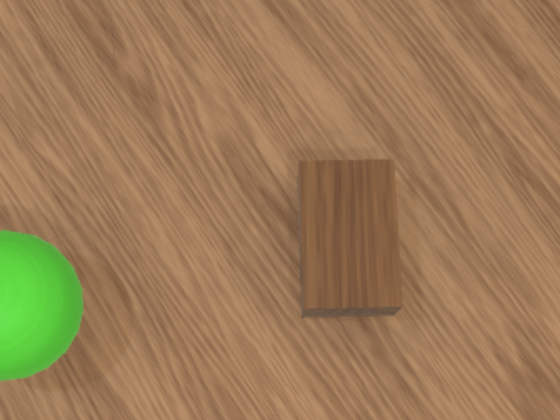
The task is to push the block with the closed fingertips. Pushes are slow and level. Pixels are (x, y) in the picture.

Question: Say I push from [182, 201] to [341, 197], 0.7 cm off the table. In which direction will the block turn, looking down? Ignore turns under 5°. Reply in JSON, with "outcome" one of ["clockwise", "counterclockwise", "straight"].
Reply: {"outcome": "clockwise"}
